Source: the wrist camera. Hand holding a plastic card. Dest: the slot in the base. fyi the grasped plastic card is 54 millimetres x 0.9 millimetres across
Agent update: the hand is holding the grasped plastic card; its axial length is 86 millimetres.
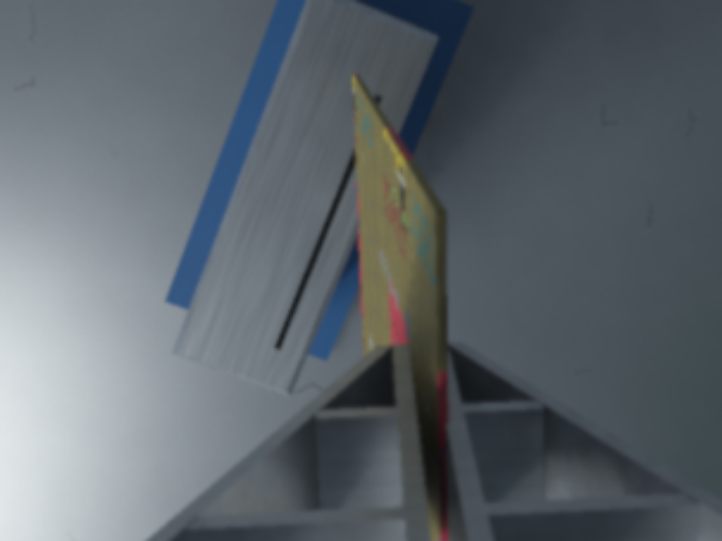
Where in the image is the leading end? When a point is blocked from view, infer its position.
[361, 230]
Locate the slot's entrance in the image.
[326, 225]
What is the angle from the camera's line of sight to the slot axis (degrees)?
14
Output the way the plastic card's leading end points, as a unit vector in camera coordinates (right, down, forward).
[-0.14, -0.27, 0.95]
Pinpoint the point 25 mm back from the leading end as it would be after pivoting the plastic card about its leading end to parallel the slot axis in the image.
[359, 271]
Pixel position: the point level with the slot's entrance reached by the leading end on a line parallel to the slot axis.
[362, 204]
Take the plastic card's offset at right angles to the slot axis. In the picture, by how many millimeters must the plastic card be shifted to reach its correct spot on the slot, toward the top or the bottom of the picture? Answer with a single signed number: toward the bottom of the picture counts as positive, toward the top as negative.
+4 mm
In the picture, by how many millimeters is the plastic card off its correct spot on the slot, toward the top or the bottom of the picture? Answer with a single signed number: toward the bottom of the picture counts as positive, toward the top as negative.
-4 mm
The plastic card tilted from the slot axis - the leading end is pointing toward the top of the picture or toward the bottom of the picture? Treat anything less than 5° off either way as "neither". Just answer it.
neither
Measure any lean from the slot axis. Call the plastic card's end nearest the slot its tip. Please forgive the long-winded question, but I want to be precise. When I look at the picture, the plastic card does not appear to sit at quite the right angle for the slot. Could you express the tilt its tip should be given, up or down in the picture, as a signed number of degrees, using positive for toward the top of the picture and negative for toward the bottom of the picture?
-3°
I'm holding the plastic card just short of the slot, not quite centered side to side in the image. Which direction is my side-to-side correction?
Leftward.
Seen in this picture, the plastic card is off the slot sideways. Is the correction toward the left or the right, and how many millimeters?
Toward the left, 7 mm
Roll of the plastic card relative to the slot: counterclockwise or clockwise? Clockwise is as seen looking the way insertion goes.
counterclockwise
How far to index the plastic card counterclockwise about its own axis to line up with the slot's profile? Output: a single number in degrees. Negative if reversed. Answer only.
-24
